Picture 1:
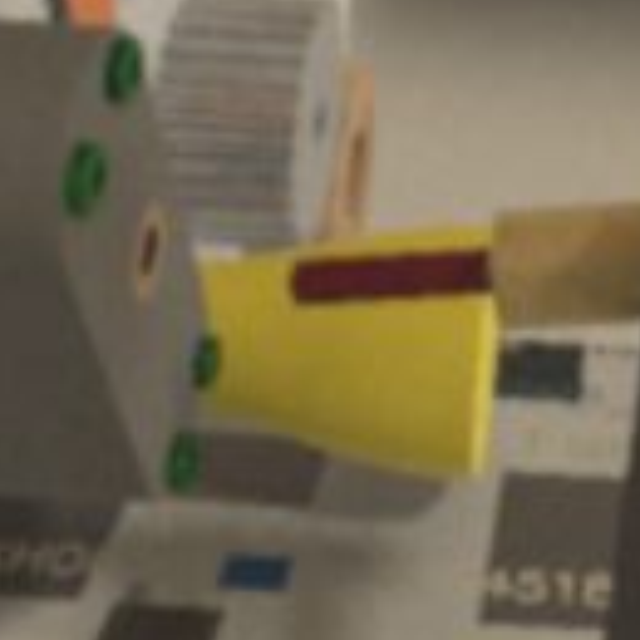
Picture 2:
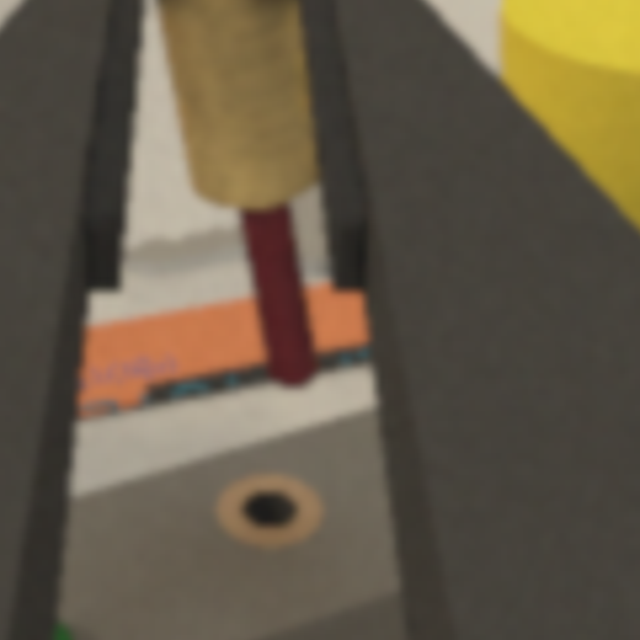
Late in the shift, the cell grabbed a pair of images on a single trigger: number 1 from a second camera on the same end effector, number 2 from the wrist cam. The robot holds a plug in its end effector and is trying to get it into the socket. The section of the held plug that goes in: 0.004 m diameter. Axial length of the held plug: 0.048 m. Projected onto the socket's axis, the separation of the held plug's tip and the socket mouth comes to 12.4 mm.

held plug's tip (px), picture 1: [293, 282]
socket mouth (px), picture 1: [149, 251]
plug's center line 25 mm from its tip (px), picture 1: [581, 265]
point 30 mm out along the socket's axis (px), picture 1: [497, 273]
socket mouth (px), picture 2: [269, 509]
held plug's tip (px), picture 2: [295, 378]
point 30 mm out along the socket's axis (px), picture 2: [267, 171]
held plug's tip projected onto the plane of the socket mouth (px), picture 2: [295, 513]
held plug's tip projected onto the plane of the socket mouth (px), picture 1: [148, 273]
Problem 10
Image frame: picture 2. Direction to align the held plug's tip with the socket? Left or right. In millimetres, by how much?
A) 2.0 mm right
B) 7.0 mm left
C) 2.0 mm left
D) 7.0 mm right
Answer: C
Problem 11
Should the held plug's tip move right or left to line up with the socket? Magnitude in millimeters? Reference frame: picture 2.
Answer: left, 2.0 mm
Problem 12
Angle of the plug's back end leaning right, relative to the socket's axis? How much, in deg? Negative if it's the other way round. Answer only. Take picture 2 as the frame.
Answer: -9
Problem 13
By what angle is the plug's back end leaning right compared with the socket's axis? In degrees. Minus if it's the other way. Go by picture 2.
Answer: -9
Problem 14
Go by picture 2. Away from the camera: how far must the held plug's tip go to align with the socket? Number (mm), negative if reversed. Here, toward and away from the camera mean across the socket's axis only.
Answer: 0.4
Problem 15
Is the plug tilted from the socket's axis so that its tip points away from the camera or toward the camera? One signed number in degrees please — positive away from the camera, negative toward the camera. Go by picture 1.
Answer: 5
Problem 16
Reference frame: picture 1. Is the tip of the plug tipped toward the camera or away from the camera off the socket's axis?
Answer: away
